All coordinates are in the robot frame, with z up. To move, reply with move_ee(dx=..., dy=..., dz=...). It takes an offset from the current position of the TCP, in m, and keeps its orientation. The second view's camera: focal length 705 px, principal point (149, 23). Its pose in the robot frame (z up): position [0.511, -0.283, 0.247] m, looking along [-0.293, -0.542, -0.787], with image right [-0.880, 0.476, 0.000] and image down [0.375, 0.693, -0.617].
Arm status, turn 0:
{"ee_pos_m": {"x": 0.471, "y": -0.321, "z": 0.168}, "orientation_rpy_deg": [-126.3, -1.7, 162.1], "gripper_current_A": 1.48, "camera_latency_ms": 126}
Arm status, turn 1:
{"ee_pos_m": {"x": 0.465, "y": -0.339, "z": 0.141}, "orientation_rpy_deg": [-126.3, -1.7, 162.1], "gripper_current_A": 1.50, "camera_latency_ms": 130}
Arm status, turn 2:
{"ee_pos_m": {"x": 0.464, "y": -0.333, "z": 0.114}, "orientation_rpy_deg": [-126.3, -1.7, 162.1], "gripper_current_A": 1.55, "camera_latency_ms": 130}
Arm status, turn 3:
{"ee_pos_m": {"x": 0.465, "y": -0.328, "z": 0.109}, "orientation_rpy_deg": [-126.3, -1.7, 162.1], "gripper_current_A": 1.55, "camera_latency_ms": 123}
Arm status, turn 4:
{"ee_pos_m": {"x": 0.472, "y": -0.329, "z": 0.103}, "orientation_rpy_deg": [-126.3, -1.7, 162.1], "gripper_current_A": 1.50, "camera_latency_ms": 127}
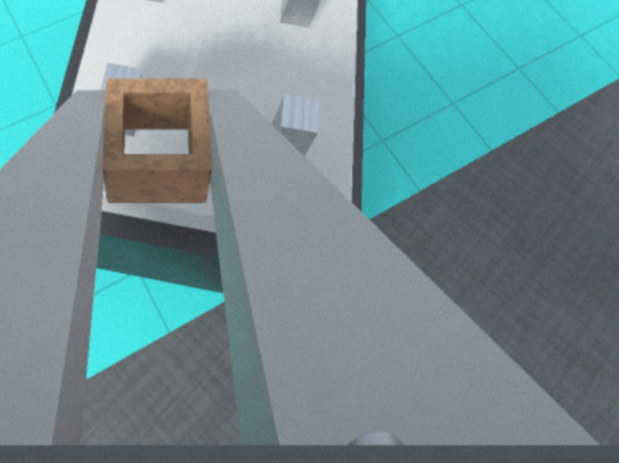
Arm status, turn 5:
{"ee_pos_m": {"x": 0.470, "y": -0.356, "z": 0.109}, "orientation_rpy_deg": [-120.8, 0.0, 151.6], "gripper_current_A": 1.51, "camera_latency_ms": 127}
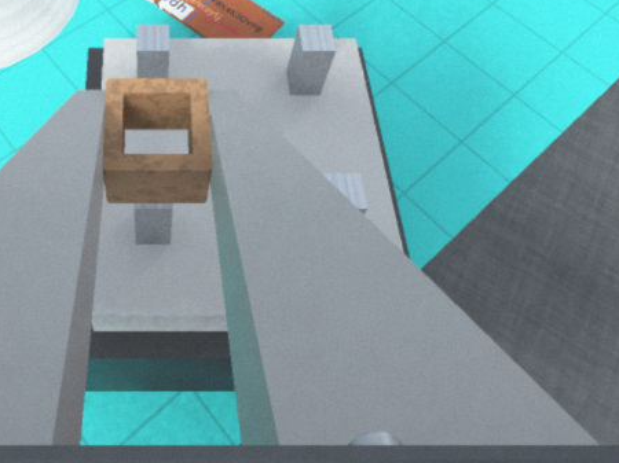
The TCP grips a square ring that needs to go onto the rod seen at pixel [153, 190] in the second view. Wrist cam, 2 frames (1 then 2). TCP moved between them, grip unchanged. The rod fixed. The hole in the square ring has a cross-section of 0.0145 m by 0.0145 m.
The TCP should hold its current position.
move_ee(dx=0.000, dy=0.000, dz=0.000)
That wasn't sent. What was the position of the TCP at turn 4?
{"x": 0.472, "y": -0.329, "z": 0.103}
